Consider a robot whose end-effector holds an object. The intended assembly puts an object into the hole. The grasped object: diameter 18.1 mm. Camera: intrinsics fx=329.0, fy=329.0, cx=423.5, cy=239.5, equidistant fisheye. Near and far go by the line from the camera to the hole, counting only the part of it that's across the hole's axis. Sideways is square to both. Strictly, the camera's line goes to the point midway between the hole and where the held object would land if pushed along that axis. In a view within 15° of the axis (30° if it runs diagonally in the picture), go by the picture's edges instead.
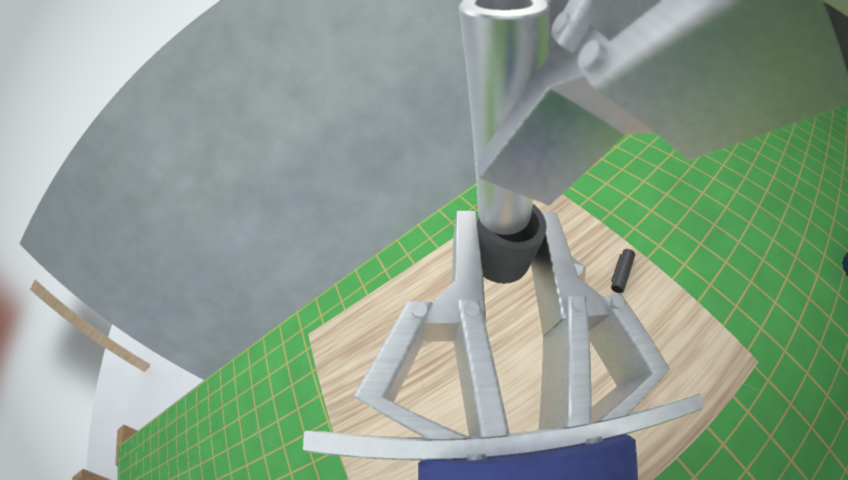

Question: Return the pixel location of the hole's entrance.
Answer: (513, 220)
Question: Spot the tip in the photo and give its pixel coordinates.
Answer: (504, 212)
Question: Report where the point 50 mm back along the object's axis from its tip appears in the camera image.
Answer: (507, 84)
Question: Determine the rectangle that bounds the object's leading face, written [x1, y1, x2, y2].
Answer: [478, 192, 530, 234]
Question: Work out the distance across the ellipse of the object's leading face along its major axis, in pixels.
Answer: 52 px
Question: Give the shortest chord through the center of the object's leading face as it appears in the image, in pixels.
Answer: 42 px
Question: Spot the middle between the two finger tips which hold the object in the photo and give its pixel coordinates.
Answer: (509, 150)
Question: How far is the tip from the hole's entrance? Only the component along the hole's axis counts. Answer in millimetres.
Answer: 1.8 mm
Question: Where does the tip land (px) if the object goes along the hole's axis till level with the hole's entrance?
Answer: (503, 215)
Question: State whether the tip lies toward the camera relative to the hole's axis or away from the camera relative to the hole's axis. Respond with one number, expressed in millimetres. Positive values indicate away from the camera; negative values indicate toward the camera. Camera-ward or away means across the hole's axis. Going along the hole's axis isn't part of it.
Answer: 0.6
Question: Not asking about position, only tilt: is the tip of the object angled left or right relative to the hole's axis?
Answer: Right
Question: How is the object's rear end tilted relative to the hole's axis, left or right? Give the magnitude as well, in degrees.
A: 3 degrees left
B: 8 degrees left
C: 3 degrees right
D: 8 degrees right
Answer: B
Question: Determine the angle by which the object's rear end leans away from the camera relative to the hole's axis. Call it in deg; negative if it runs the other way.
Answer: -7
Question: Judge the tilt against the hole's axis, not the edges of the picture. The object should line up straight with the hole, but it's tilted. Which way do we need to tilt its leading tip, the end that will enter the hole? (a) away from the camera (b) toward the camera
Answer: b
